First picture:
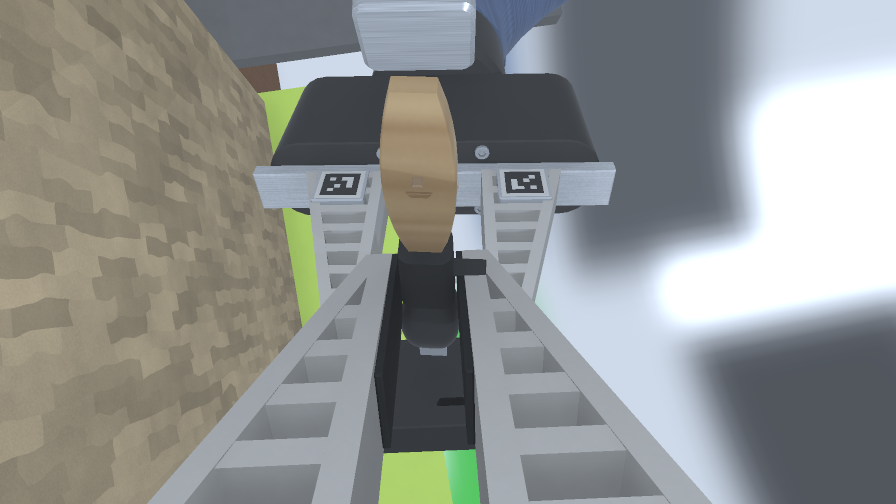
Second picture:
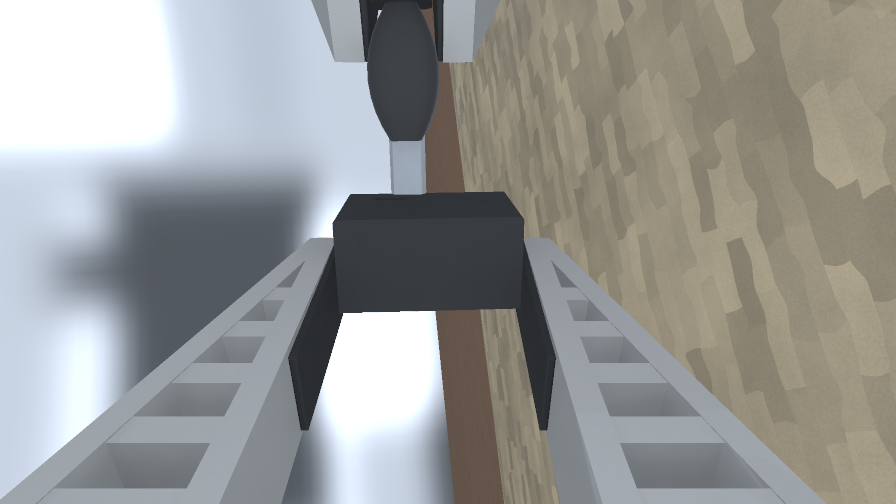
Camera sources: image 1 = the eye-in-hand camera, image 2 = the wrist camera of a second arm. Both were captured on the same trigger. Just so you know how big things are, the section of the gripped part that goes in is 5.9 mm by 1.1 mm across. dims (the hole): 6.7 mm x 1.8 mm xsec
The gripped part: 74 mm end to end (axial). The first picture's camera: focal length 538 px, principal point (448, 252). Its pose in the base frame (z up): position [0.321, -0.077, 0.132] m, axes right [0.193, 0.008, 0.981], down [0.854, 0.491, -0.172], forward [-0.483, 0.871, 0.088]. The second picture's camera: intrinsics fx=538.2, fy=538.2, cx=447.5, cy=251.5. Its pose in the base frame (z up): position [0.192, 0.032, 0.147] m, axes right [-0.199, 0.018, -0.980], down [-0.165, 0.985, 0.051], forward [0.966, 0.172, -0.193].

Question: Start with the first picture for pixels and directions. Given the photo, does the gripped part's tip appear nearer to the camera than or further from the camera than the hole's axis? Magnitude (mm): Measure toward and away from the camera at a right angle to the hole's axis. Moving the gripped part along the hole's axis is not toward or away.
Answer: further, 10 mm

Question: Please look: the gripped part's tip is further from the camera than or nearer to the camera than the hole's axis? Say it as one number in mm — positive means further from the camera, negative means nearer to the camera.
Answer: 10

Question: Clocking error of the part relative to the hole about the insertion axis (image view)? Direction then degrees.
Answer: CW 5.0 deg

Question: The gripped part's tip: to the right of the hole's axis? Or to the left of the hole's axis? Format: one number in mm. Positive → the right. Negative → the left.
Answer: -3

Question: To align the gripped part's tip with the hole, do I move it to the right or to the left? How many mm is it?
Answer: right, 3 mm

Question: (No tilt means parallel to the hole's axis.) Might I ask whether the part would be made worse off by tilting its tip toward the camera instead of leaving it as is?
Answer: No

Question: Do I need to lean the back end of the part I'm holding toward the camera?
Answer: No.

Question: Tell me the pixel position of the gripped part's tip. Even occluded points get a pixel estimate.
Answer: (433, 353)

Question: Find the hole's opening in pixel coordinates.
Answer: (451, 401)

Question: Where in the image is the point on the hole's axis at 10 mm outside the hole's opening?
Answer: (451, 382)

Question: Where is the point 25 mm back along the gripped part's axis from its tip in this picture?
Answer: (429, 300)

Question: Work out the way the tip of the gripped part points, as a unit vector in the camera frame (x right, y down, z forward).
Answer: [0.01, 0.55, 0.84]

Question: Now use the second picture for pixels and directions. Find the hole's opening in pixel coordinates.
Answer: (391, 198)

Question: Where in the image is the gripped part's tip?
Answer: (408, 194)

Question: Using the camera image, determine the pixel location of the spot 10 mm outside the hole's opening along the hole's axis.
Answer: (388, 144)

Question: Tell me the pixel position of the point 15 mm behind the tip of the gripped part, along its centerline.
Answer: (405, 101)

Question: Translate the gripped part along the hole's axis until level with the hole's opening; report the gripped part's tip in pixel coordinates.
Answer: (409, 211)

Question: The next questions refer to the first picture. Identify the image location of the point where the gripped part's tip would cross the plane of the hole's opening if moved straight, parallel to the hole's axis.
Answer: (434, 359)

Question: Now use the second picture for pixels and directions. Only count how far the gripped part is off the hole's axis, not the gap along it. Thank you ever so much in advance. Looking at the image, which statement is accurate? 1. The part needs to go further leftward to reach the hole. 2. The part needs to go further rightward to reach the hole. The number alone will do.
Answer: 1
